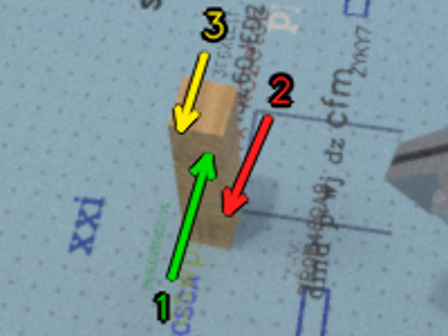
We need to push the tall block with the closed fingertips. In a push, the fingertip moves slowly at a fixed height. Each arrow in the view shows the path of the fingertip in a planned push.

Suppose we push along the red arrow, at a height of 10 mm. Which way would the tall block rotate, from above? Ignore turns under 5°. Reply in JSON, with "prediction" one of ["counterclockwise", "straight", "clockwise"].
{"prediction": "clockwise"}
